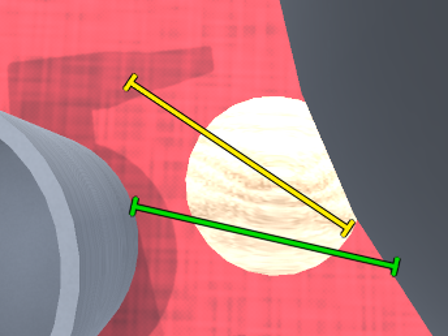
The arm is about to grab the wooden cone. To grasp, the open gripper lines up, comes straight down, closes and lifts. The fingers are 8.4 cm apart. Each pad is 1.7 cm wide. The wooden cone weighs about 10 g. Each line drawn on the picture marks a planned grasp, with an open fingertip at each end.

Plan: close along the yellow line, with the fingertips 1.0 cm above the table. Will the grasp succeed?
No.
